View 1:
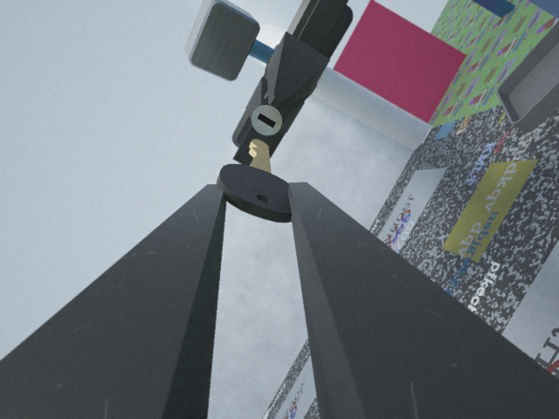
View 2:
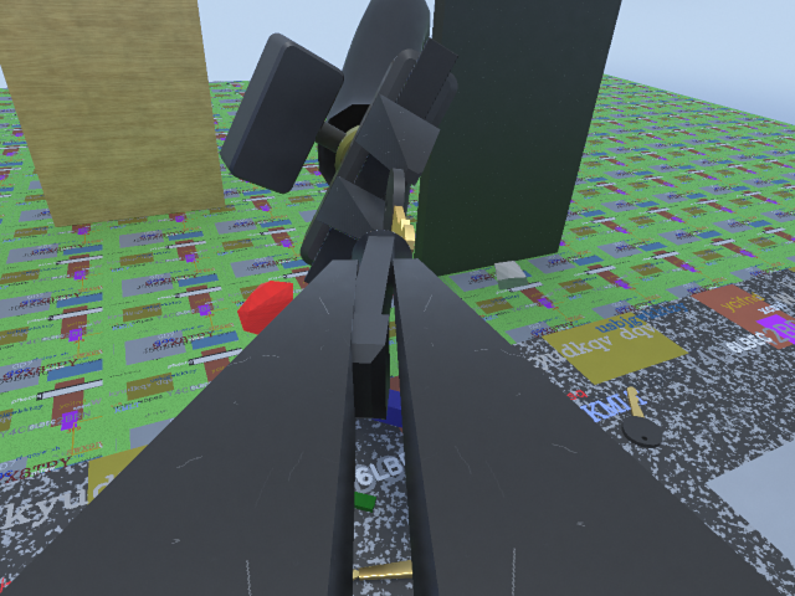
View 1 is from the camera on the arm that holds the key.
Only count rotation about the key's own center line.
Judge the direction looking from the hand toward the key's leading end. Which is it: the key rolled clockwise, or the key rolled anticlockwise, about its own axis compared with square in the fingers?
Clockwise
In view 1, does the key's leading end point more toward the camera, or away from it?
Away
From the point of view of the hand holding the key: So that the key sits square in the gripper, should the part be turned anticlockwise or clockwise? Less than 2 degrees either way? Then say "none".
Anticlockwise
